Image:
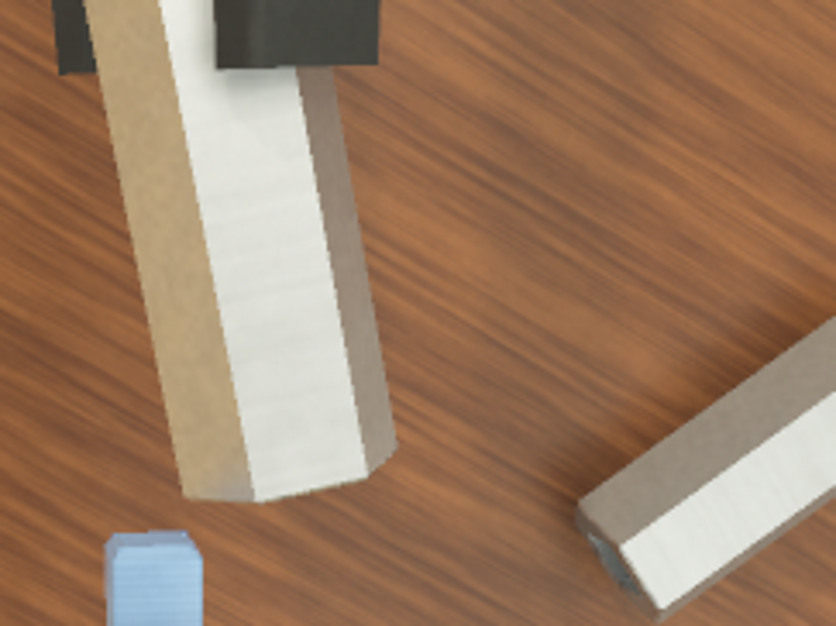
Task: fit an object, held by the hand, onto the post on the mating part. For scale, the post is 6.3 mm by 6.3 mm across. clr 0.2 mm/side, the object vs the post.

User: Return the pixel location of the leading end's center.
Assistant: [292, 476]
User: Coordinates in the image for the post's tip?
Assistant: [153, 538]
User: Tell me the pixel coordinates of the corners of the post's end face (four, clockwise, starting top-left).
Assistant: [112, 532], [186, 529], [195, 545], [118, 548]
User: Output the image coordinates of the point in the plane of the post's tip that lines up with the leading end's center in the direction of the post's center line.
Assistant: [291, 526]
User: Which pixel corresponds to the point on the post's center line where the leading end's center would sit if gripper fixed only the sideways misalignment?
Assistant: [152, 487]
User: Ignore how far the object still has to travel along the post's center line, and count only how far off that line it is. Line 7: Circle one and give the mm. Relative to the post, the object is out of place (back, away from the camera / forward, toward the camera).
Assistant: Back, away from the camera, 3.8 mm
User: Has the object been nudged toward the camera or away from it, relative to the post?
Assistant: Away from it
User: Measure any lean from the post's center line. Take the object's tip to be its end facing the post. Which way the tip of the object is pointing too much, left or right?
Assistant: It points too much to the right.
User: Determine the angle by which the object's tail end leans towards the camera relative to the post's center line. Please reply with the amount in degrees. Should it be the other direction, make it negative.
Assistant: 1
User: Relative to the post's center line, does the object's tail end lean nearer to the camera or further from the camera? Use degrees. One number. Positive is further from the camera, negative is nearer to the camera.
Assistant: -1
